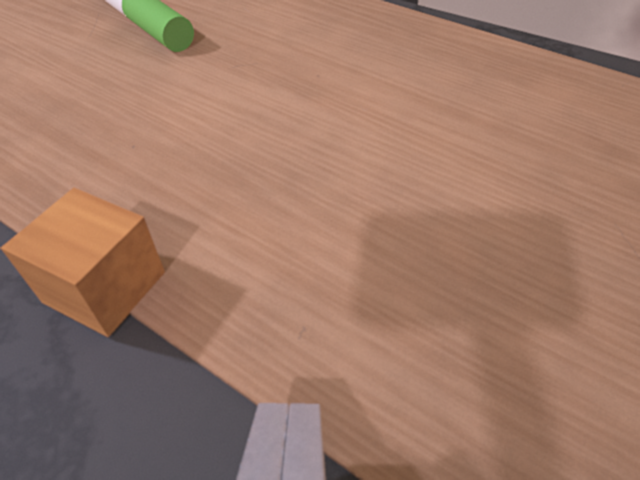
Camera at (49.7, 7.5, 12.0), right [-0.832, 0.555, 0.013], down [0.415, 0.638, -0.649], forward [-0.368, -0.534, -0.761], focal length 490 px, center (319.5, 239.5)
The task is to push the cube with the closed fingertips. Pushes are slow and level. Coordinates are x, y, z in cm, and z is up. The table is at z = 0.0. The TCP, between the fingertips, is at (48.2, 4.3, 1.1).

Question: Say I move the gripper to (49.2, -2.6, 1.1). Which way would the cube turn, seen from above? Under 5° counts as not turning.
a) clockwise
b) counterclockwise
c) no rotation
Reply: b
